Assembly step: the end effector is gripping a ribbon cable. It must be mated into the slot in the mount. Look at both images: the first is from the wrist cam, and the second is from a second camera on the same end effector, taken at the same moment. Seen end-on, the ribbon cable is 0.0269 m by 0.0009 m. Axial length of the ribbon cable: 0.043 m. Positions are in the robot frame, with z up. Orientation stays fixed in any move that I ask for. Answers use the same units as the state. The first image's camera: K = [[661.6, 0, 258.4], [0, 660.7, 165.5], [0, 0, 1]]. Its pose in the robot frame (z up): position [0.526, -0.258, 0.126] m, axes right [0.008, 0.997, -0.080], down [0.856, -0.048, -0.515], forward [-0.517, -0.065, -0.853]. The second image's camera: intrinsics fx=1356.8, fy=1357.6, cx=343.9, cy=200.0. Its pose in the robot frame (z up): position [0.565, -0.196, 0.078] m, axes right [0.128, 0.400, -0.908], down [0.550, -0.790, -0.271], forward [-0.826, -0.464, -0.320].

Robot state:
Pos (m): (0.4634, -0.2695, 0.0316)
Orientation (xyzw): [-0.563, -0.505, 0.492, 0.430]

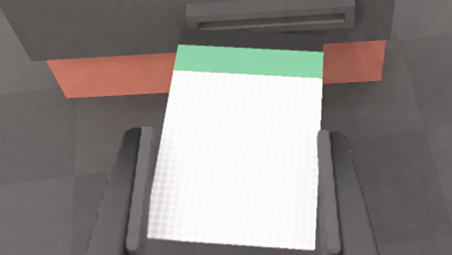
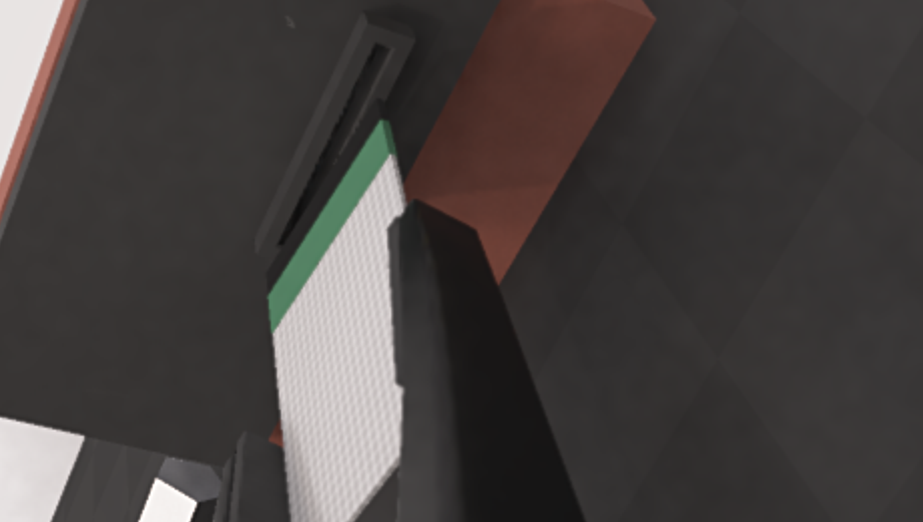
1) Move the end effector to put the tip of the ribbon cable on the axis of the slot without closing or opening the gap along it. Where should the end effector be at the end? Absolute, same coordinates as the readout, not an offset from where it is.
(0.4634, -0.2660, 0.0315)
